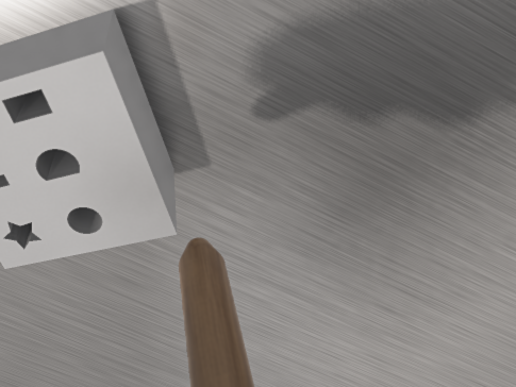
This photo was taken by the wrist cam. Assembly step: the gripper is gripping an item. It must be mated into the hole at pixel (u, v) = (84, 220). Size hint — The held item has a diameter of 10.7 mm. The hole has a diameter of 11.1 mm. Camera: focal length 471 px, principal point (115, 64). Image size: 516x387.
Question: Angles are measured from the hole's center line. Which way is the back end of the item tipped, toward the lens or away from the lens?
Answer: Toward the lens
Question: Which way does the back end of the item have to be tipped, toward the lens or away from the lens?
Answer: Away from the lens
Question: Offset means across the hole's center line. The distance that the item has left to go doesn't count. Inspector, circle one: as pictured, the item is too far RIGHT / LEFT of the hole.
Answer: Right
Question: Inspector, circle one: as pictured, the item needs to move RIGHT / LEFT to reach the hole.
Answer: Left
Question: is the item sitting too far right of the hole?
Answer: yes
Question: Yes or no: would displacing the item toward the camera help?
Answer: No
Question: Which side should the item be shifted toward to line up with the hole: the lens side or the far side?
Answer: the far side
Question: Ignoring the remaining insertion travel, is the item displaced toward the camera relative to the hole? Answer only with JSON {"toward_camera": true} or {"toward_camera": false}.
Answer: {"toward_camera": true}
